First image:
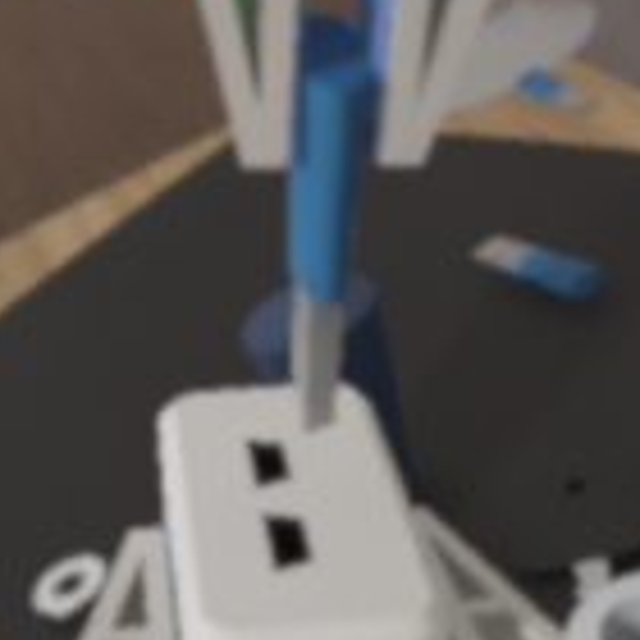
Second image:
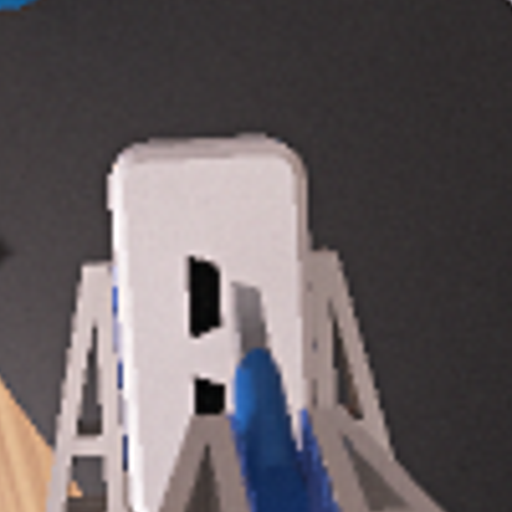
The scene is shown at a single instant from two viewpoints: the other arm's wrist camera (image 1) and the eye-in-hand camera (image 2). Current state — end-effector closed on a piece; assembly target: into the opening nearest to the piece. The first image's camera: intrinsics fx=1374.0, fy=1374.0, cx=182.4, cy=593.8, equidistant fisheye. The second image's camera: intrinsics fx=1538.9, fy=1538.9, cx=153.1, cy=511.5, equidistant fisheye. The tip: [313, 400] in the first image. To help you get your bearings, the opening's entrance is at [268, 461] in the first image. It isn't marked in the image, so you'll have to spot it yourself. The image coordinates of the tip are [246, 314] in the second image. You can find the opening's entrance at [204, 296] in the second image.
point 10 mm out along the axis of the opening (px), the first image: [266, 368]
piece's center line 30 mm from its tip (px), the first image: [326, 135]
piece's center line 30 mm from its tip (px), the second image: [269, 467]
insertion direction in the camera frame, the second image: [-0.01, -0.28, 0.96]
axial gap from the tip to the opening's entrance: 0.7 cm
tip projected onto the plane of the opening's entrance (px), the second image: [242, 305]
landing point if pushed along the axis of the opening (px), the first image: [314, 464]
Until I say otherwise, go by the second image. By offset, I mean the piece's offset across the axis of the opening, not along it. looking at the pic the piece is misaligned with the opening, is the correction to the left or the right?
to the left
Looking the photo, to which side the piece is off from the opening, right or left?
Right
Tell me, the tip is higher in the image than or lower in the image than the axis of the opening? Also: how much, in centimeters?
lower, 0.1 cm
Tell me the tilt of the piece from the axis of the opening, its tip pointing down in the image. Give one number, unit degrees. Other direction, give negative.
-19
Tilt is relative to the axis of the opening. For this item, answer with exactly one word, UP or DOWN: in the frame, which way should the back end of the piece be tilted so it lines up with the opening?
UP
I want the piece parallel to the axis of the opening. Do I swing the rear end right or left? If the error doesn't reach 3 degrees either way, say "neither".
neither
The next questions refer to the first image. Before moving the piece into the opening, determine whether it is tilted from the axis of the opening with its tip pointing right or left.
left
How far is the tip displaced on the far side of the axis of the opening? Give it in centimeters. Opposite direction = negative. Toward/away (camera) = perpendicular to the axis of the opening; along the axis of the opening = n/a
-0.1
